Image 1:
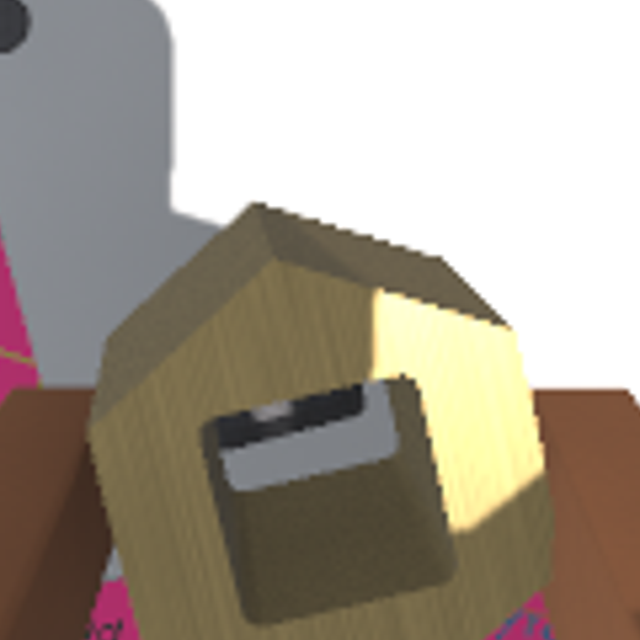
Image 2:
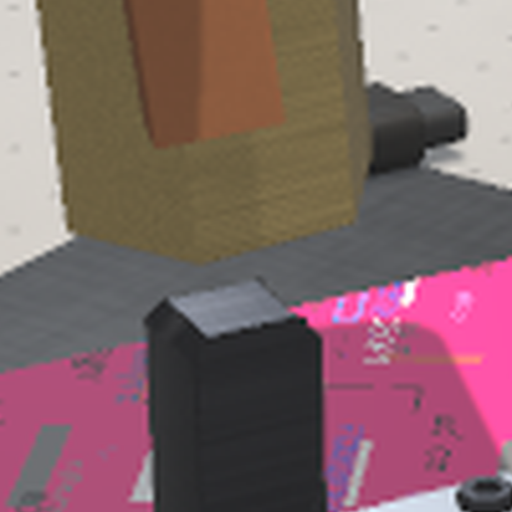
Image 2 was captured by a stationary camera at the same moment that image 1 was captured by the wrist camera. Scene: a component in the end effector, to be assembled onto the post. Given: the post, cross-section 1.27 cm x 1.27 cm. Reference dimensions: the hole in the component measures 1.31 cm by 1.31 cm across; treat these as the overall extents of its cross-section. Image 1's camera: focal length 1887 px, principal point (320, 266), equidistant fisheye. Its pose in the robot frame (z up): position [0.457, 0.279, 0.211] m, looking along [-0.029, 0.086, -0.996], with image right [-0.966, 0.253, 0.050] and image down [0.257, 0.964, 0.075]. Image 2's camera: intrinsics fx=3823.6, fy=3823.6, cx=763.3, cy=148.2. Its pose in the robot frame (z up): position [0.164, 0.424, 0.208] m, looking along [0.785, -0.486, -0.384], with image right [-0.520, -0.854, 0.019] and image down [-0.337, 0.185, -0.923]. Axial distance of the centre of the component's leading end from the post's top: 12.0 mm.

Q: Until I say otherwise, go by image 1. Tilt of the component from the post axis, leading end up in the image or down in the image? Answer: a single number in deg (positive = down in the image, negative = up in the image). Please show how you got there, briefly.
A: Leading end at (297, 391)
30 mm back along its center line: (328, 497)
If it were straight, that would be at (316, 463)
The difference has a component of 34.6 px down in the image
At about 16.68 px/mm, that's 34.6 / 16.68 = 2.1 mm
Its rear end leans asin(2.1 / 30) = 4° that way, so its leading end points up in the image
Final answer: -4
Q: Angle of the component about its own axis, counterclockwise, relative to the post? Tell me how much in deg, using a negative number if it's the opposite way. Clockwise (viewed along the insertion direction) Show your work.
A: Across its leading end, its midline runs from (130, 430) to (463, 352)
Matched to the post, that would run from (131, 435) to (462, 347)
So it's rolled about 2° clockwise
Final answer: -2
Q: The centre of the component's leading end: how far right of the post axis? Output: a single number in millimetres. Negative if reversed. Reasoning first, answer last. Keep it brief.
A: Leading end at (297, 391), post at (274, 362)
Gap along the axis ≈ 12.0 mm
Pushed straight on, it lands at (291, 370)
Its miss has a component of 16.7 px right
Scale that way ≈ 12.39 px/mm
Offset = 16.7 / 12.39 = 1.3 mm
Final answer: 1.3
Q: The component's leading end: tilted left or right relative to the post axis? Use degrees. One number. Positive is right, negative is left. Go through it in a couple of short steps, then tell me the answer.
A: Leading end at (297, 391)
30 mm back along its center line: (328, 497)
If it were straight, that would be at (316, 463)
The difference has a component of 12.1 px right
At about 17.0 px/mm, that's 12.1 / 17.0 = 0.7 mm
Its rear end leans asin(0.7 / 30) = 1° that way, so its leading end points left
Final answer: -1
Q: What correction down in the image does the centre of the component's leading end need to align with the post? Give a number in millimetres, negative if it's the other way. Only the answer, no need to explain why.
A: -0.7
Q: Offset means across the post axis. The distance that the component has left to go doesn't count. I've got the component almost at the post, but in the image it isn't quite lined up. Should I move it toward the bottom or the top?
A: top
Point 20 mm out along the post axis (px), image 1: (282, 398)
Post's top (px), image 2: (232, 308)
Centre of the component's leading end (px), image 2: (222, 193)
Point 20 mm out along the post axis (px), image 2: (224, 104)
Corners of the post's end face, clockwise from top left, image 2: (156, 298), (260, 275), (309, 317), (202, 341)
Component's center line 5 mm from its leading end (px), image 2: (216, 142)
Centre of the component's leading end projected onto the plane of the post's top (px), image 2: (227, 315)
